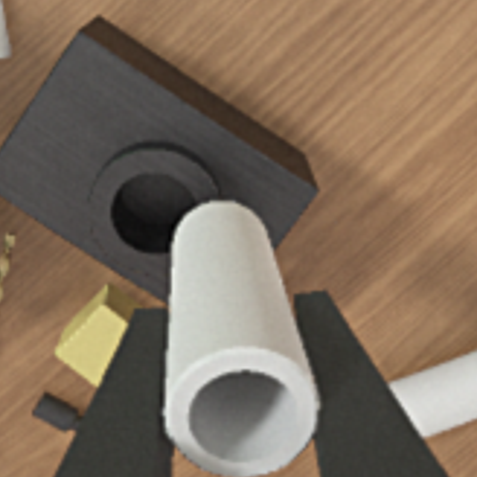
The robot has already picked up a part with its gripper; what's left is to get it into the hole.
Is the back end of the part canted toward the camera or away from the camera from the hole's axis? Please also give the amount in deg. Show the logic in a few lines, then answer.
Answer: If it were straight, the part would be seen about 21° from end-on
It's seen about 18° from end-on
Its back end leans 21 - 18 = 3° toward the camera, so its tip points away from the camera
=> Toward, 3 degrees
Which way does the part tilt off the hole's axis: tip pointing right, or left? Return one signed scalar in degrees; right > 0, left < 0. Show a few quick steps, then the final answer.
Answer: Tip at (221, 246)
50 mm back along its center line: (231, 329)
If it were straight, that would be at (222, 345)
The difference has a component of 7.2 px right
At about 5.64 px/mm, that's 7.2 / 5.64 = 1.3 mm
Its back end leans asin(1.3 / 50) = 1° that way, so its tip points left
=> -1
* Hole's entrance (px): (154, 214)
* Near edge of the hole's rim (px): (157, 172)
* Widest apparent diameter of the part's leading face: 95 px
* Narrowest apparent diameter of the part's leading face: 88 px
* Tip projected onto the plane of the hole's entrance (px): (220, 217)
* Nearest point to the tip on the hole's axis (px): (148, 242)
